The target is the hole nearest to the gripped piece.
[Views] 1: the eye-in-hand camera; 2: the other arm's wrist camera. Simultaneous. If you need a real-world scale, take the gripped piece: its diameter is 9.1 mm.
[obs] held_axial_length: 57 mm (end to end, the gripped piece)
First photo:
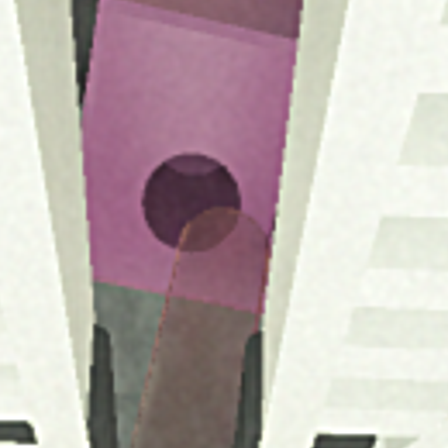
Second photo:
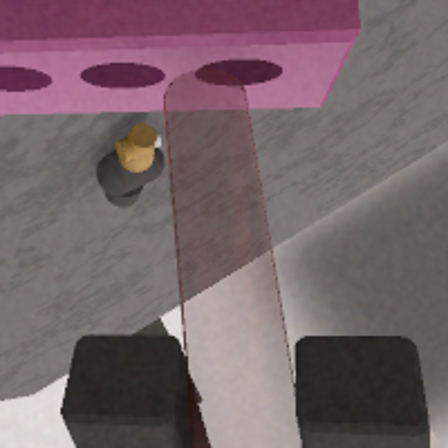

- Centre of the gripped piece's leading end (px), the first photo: (226, 243)
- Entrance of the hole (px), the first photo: (191, 203)
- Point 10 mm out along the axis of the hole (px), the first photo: (190, 238)
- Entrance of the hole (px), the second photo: (238, 73)
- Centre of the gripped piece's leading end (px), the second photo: (203, 90)
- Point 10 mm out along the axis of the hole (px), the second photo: (243, 160)
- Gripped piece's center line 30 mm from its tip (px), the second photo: (239, 373)
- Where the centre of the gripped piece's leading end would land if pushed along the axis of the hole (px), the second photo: (202, 67)
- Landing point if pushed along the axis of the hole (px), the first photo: (226, 234)

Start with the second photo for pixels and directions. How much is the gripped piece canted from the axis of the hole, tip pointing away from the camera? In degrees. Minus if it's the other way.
19

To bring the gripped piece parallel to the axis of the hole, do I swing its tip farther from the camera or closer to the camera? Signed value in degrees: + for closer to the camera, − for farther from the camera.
19

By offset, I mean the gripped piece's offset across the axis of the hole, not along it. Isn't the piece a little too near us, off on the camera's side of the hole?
Yes

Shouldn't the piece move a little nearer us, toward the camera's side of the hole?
No
